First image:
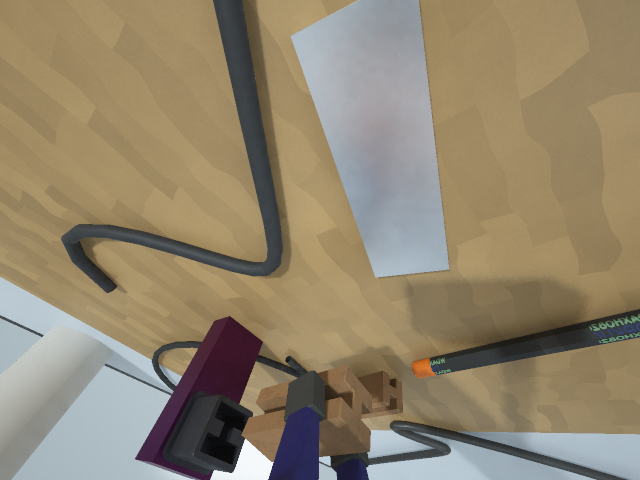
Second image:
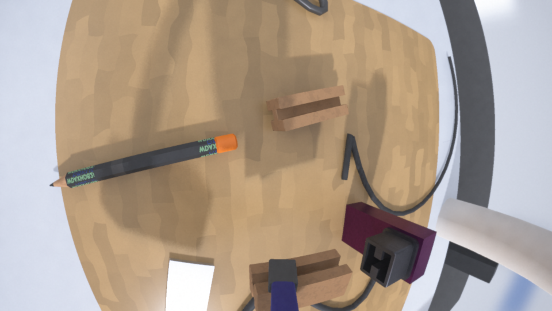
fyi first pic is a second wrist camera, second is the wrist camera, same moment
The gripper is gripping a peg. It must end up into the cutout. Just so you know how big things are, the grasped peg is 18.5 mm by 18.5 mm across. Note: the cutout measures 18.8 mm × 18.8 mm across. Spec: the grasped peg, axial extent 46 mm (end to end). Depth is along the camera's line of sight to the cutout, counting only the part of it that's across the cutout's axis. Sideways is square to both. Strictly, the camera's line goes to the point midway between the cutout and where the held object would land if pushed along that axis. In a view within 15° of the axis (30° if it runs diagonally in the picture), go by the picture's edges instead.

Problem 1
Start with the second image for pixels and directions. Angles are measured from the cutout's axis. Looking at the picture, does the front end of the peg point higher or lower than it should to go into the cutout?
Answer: lower
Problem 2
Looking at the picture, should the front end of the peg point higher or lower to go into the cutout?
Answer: higher
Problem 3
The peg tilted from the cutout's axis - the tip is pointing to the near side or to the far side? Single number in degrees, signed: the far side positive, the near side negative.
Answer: -7
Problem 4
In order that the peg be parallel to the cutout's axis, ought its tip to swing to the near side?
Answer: No
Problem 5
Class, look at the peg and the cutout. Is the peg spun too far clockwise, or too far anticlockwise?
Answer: clockwise
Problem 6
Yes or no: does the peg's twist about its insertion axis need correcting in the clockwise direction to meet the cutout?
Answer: No
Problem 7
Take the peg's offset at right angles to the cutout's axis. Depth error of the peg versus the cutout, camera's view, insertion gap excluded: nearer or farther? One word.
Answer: farther
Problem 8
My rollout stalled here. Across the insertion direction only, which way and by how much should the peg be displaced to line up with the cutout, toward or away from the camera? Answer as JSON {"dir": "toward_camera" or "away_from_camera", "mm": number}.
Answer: {"dir": "toward_camera", "mm": 2.5}
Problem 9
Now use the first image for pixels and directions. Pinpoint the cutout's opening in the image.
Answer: (226, 432)
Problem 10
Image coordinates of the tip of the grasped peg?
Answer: (265, 423)
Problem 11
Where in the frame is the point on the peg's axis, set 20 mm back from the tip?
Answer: (301, 416)
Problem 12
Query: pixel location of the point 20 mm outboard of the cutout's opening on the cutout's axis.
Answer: (256, 433)
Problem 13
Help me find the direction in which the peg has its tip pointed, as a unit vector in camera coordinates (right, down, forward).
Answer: [-0.79, 0.44, 0.42]
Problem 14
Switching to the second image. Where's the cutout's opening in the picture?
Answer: (376, 262)
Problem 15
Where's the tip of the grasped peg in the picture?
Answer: (340, 271)
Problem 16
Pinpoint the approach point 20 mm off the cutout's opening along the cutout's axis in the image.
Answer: (349, 273)
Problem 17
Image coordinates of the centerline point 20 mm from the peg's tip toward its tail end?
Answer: (305, 281)
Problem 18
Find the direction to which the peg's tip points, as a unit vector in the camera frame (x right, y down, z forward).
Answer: [0.96, -0.04, 0.26]
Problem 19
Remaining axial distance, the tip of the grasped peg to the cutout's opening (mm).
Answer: 23.5 mm
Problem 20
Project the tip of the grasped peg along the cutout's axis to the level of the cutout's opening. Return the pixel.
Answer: (371, 259)
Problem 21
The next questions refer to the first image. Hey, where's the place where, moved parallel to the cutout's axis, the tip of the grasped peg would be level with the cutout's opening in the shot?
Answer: (230, 423)
